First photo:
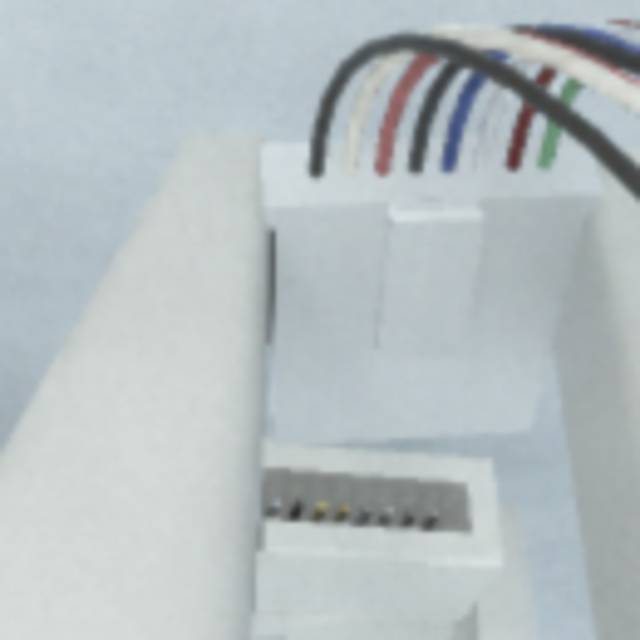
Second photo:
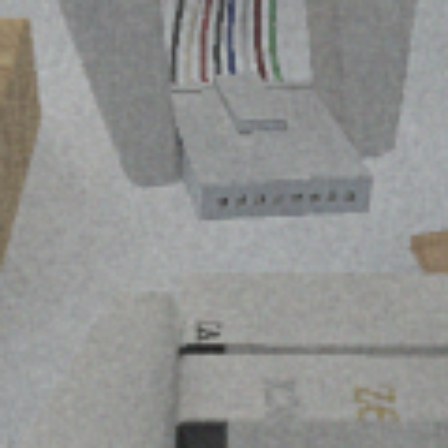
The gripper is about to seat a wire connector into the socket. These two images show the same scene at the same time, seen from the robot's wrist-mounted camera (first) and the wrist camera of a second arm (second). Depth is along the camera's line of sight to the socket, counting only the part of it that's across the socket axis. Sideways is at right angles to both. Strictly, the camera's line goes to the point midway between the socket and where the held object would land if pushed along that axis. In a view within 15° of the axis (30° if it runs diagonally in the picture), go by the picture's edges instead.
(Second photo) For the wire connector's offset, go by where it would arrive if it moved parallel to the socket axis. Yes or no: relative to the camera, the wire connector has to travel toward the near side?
No
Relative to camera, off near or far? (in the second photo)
Near
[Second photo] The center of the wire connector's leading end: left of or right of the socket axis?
left
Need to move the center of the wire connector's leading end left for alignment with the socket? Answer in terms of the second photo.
no
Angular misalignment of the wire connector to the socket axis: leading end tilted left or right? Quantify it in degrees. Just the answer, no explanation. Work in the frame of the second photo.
11° right
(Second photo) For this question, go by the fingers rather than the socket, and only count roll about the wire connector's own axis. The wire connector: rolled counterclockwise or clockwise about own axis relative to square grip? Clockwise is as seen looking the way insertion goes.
counterclockwise
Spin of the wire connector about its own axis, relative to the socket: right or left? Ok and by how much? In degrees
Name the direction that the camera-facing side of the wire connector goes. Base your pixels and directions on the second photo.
2° right
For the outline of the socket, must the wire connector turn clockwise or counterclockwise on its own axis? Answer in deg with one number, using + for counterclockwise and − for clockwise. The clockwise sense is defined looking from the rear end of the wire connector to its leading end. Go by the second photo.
-2
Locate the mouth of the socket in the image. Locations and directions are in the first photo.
(360, 500)
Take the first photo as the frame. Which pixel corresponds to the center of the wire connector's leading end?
(399, 415)
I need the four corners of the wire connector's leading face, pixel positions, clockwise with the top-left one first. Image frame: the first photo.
(270, 395), (520, 383), (529, 433), (274, 447)
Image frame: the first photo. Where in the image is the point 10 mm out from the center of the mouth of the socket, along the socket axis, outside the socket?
(390, 439)
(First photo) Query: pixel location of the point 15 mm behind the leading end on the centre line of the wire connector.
(415, 294)
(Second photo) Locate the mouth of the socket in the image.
(314, 318)
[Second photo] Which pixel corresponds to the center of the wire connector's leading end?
(287, 199)
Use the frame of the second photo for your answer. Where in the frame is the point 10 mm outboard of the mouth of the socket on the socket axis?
(307, 264)
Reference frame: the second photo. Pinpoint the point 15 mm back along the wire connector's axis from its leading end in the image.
(256, 141)
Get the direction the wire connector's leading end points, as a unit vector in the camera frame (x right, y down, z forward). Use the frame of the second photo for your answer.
[0.18, 0.60, -0.78]
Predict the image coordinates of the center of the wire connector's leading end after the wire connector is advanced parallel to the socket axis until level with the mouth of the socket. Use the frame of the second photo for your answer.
(298, 291)
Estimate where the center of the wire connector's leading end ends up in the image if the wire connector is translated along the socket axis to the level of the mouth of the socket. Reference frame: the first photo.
(343, 530)
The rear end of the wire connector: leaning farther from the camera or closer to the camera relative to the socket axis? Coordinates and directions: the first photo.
closer
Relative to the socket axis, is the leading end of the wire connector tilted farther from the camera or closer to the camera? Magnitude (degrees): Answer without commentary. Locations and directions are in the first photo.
5° farther
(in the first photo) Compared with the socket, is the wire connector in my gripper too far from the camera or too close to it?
It's too close to the camera.
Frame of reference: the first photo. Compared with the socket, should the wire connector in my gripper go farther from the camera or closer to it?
It should go farther from the camera.
